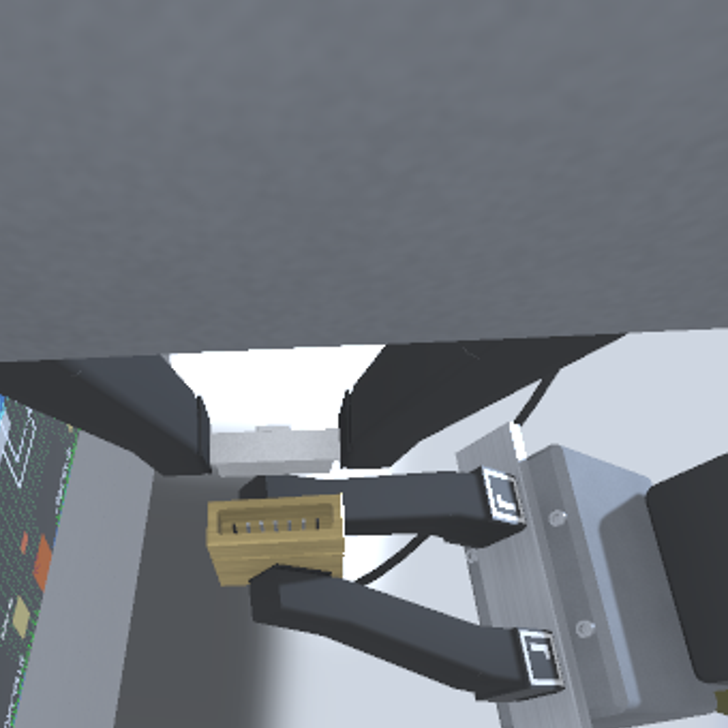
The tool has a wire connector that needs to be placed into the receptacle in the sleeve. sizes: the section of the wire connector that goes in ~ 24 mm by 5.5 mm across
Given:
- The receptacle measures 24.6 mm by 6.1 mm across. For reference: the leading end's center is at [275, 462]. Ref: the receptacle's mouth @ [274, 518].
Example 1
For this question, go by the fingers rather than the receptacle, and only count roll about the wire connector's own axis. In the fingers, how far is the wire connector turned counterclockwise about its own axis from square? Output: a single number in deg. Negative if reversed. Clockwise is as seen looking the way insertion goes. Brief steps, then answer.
Across its leading end, its midline runs from [219, 464] to [330, 460]
Square in the fingers, that would run from [219, 464] to [330, 460]
So it's rolled about 0°
Answer: 0
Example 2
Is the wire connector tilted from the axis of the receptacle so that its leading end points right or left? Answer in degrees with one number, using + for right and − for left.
-1
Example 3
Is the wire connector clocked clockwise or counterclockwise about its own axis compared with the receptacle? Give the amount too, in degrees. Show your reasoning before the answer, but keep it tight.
Across its leading end, its midline runs from [219, 464] to [330, 460]
Matched to the receptacle, that would run from [219, 465] to [330, 460]
So it's rolled about 0°
Answer: 0 degrees
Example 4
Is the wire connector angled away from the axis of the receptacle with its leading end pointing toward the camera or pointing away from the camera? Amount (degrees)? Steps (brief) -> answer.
If it were straight, the wire connector would be seen about 33° from end-on
It's seen about 13° from end-on
Its back end leans 33 - 13 = 20° toward the camera, so its leading end points away from the camera
Answer: away, 20 degrees
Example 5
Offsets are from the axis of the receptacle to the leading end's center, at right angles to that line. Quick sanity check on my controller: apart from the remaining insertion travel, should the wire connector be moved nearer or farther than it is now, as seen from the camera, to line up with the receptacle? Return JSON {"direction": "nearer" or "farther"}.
{"direction": "nearer"}
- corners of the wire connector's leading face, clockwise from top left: [219, 452], [330, 447], [330, 473], [220, 477]
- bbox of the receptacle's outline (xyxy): [217, 502, 333, 535]
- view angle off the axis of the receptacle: 28 degrees
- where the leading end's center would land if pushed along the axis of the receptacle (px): [275, 466]
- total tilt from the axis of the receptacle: 20 degrees
